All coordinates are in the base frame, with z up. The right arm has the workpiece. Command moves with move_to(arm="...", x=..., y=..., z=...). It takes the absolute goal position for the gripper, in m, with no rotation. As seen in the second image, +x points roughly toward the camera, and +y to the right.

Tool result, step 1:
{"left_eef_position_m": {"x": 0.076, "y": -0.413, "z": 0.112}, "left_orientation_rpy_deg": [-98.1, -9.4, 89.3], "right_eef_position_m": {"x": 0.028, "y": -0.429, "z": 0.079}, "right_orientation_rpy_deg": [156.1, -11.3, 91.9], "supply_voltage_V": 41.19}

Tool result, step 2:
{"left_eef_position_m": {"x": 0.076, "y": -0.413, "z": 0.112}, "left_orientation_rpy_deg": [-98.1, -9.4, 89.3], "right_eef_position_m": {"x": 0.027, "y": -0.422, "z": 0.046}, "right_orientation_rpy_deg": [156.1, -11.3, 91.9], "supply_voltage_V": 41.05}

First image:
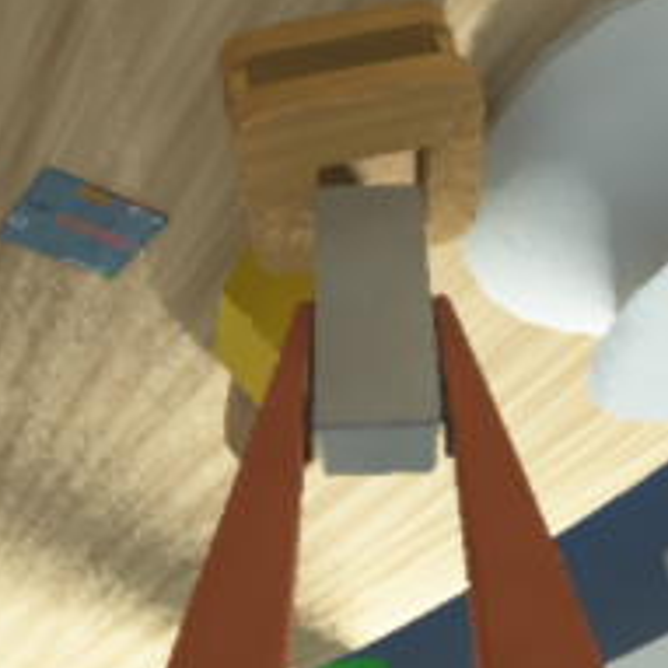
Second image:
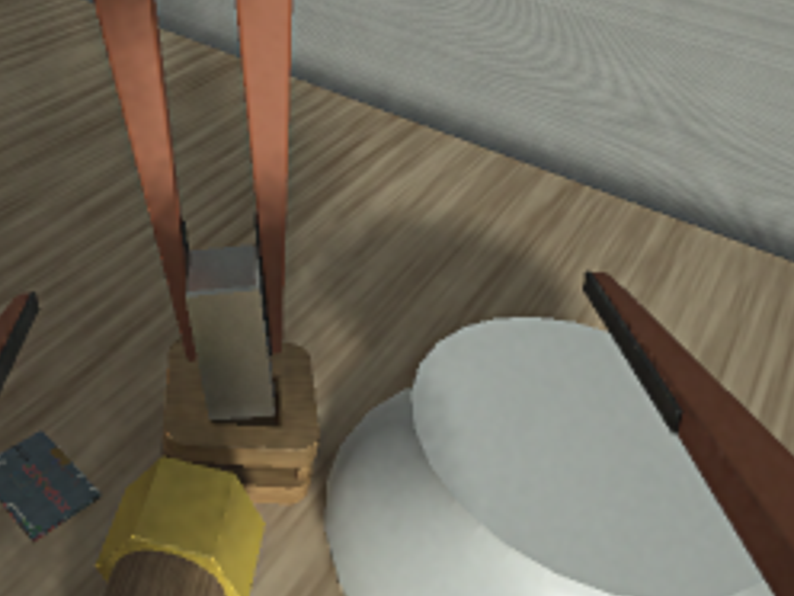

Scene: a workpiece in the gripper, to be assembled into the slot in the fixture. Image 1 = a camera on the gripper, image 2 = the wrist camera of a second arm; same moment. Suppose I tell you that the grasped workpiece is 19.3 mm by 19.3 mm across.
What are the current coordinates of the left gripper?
{"x": 0.076, "y": -0.413, "z": 0.112}
